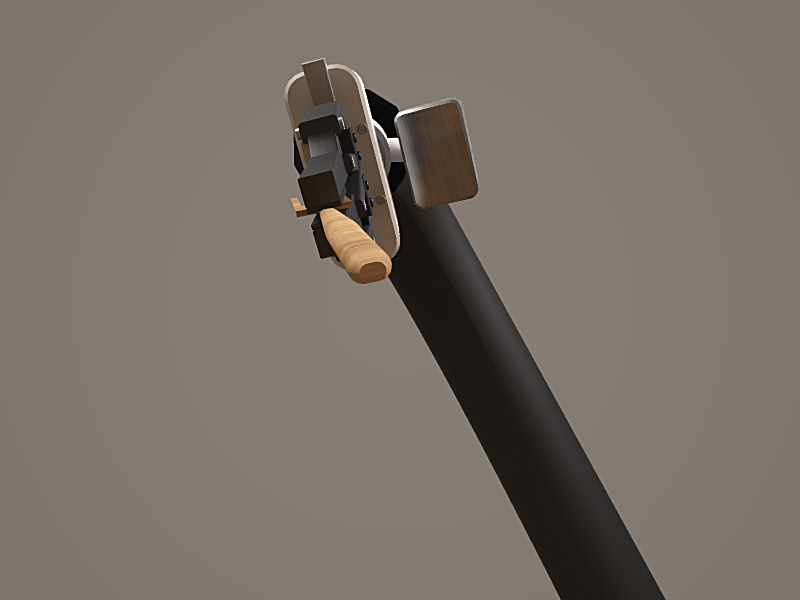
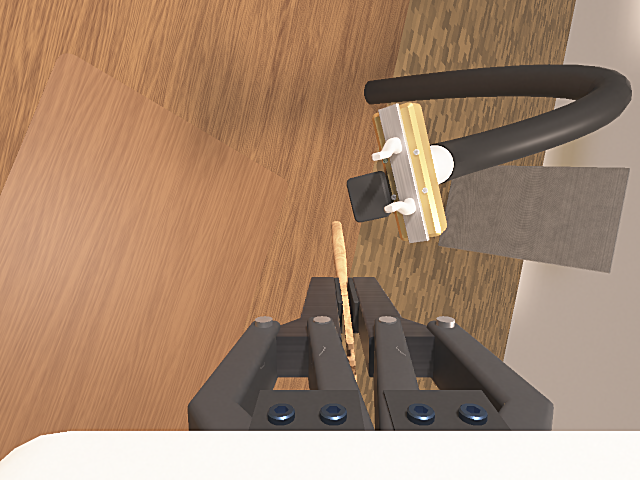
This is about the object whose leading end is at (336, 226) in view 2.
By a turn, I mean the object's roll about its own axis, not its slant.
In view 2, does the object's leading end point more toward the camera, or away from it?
Away

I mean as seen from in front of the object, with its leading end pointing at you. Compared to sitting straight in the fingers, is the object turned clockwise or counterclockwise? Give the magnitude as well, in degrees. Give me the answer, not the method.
Clockwise, 5°

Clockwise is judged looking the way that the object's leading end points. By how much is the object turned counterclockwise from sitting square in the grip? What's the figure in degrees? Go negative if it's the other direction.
5

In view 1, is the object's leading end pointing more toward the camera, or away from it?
Toward
